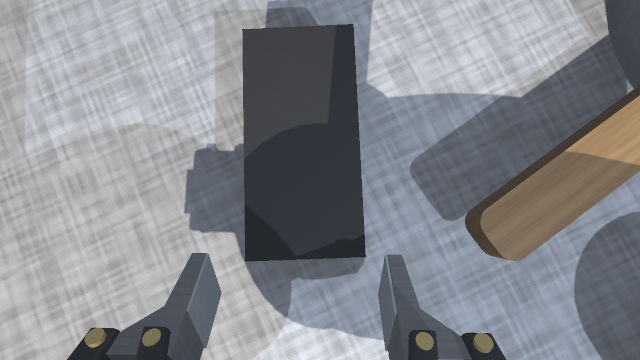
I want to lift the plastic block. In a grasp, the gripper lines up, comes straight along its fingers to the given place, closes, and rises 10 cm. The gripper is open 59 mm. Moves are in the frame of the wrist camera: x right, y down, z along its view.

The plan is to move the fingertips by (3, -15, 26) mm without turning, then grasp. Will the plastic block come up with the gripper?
Yes.

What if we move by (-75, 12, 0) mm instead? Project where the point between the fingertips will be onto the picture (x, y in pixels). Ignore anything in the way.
(87, 308)

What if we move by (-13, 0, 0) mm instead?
(262, 274)

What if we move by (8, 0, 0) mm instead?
(319, 274)
